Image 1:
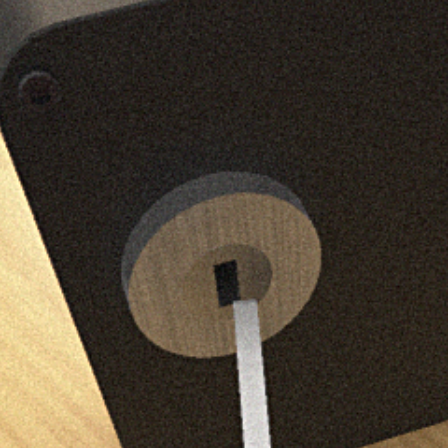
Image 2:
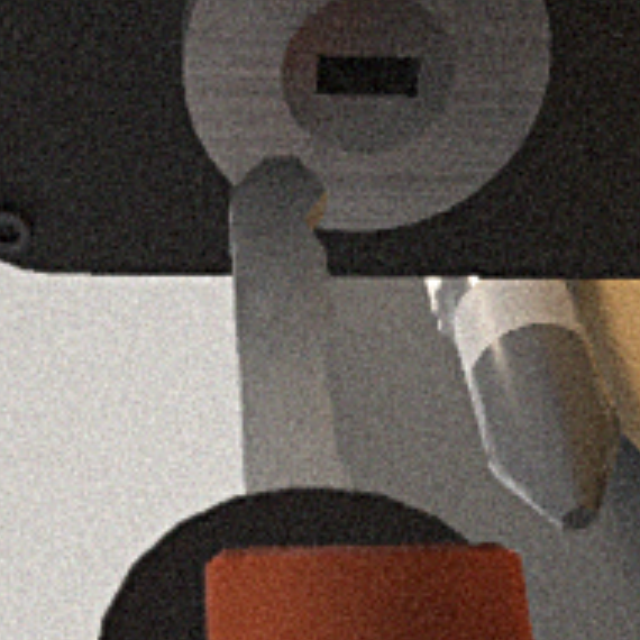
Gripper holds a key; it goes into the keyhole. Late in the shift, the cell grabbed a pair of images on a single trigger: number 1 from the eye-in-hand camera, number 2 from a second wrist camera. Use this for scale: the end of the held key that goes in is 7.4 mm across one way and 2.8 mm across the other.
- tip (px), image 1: (245, 306)
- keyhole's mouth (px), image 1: (227, 284)
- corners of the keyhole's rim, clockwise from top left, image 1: (212, 265), (236, 258), (240, 301), (219, 307)
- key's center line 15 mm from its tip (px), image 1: (253, 403)
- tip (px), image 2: (280, 170)
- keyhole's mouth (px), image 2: (367, 75)
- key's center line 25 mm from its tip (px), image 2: (302, 473)
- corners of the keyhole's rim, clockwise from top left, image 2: (317, 54), (421, 56), (416, 96), (315, 94)
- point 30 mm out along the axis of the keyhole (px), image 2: (408, 328)
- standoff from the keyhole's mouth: 12 mm
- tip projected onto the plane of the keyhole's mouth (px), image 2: (273, 79)
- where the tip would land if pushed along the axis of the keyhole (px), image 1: (218, 243)
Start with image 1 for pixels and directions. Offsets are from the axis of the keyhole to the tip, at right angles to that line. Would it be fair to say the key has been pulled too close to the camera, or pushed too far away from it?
pulled
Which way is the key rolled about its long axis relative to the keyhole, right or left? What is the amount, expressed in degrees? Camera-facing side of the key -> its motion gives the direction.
right, 1°
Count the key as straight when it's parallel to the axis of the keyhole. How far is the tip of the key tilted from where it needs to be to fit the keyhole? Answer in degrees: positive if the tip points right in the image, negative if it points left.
+14°
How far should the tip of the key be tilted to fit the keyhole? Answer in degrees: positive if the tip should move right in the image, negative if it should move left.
-14°
